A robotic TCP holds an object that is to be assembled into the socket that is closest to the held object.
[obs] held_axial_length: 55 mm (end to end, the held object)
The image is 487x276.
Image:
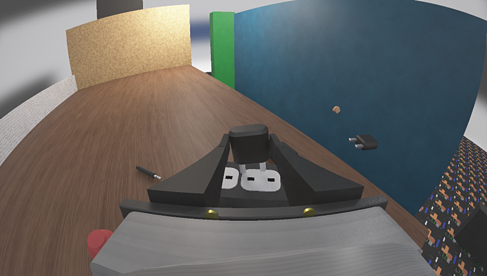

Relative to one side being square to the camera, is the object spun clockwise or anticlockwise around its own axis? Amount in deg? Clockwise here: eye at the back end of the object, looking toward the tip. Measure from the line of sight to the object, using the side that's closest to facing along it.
clockwise, 2°

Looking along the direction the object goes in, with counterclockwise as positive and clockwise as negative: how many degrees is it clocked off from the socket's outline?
5°

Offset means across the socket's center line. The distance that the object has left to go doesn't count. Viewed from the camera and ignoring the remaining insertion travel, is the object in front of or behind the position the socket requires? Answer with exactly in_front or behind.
behind

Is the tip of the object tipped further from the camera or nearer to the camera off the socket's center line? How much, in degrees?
further, 2°

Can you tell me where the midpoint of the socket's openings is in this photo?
(261, 179)

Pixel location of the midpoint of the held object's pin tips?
(253, 171)

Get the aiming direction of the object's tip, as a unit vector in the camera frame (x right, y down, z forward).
[0.12, 0.84, 0.53]

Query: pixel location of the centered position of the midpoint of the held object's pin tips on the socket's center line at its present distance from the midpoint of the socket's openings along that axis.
(261, 177)

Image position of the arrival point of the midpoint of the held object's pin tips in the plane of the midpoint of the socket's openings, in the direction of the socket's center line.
(253, 173)
